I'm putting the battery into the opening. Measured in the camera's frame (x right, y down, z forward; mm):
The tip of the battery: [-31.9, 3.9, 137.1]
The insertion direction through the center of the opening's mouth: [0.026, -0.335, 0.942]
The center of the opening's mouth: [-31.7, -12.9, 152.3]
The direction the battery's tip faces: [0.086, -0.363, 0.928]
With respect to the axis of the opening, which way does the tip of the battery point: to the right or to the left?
right

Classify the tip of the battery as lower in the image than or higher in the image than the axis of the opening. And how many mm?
11 mm lower

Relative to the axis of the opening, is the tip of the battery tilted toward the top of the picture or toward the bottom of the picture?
up

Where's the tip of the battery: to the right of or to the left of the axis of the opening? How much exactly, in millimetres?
0 mm
